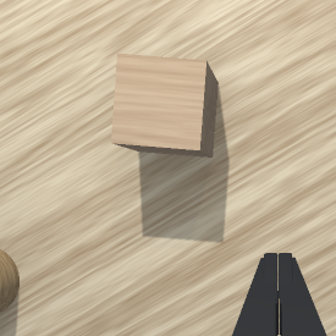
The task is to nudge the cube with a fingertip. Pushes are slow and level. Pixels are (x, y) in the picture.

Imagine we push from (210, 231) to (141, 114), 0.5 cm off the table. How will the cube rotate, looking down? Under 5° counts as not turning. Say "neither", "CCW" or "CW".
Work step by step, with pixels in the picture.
In the picture, it goes mostly up.
The center of mass is at (169, 110). Projected to the push's height, it's at (176, 115).
The push's line passes left of the center of mass.
Pushing up, left of the center of mass, turns it clockwise.
Answer: CW
